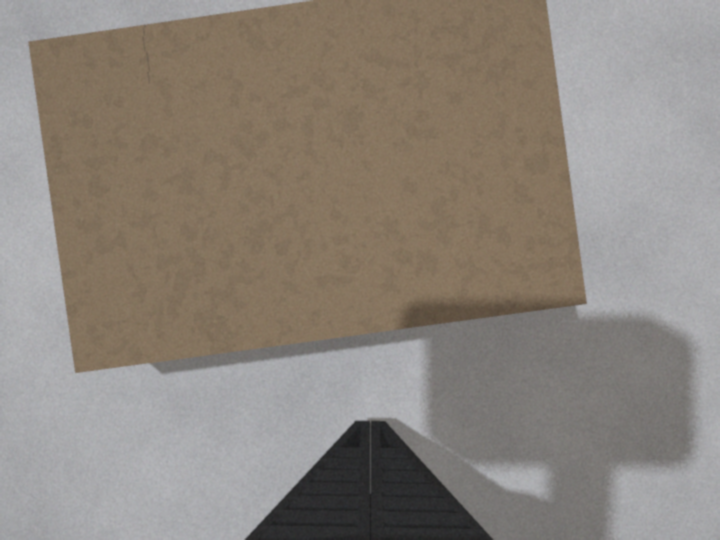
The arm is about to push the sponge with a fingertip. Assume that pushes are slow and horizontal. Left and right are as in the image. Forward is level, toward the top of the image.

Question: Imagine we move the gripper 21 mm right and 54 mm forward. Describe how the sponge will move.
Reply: It slides, and turns counterclockwise by about 25° (seen from above).
